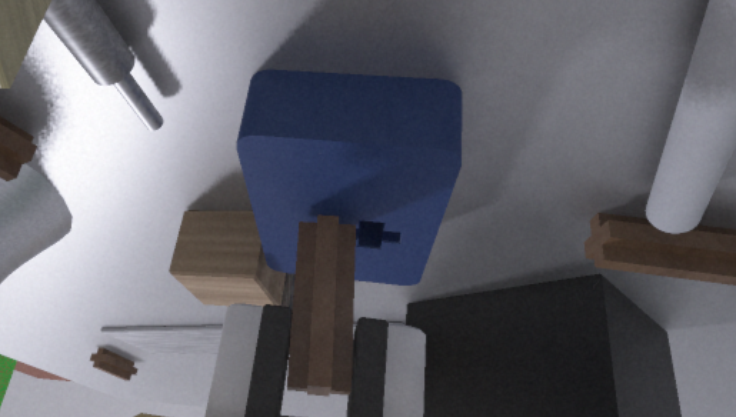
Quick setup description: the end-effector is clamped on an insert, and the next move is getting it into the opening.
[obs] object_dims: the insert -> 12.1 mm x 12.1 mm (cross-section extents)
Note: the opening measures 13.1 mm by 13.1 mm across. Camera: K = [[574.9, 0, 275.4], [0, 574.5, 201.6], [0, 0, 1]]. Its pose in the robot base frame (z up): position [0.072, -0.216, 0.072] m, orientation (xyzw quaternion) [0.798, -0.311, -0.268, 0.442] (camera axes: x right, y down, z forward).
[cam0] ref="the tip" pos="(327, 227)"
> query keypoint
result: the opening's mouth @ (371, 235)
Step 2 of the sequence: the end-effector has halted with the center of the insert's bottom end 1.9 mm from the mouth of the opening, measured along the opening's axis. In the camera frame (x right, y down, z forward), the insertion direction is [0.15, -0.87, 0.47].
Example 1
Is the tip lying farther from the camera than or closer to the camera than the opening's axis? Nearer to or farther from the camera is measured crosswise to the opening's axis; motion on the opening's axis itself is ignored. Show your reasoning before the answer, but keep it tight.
Tip at (327, 227), opening at (371, 235)
Gap along the axis ≈ 1.9 mm
Pushed straight in, it lands at (328, 219)
Its miss has a component of 11.2 px closer to the camera
Scale that way ≈ 2.0 px/mm
Offset = 11.2 / 2.0 = 5.6 mm
So: closer
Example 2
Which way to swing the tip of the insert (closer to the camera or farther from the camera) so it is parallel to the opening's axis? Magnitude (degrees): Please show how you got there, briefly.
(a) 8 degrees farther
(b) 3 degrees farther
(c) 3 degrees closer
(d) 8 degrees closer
If it were straight, the insert would be seen about 64° from end-on
It's seen about 67° from end-on
Its rear end leans 67 - 64 = 3° farther from the camera, so its tip points closer to the camera
So: b
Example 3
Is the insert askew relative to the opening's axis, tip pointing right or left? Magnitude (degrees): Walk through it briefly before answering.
Tip at (327, 227)
30 mm back along its center line: (319, 368)
If it were straight, that would be at (310, 365)
The difference has a component of 9.9 px right
At about 5.19 px/mm, that's 9.9 / 5.19 = 1.9 mm
Its rear end leans asin(1.9 / 30) = 4° that way, so its tip points left
So: 4 degrees left
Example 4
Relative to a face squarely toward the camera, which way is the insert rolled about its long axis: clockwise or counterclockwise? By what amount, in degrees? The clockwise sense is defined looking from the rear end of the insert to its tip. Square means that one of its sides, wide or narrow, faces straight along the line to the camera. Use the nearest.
1 degree clockwise
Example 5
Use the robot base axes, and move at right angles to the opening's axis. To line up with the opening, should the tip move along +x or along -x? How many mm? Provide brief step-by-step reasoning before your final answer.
Move right ≈ 9.7 mm, along [0.72, -0.69, 0.00]
Move farther from the camera ≈ 5.6 mm, along [-0.69, -0.72, 0.00]
x: 9.7 × 0.72 + 5.6 × -0.69 = 3.1 mm
So: 3.1 mm +x
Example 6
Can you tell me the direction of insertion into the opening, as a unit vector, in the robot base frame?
[0.00, 0.00, -1.00]
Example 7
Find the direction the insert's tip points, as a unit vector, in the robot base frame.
[-0.01, 0.08, -1.00]
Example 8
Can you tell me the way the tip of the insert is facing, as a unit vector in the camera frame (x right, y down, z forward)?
[0.09, -0.90, 0.43]
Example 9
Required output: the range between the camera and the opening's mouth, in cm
13.1 cm
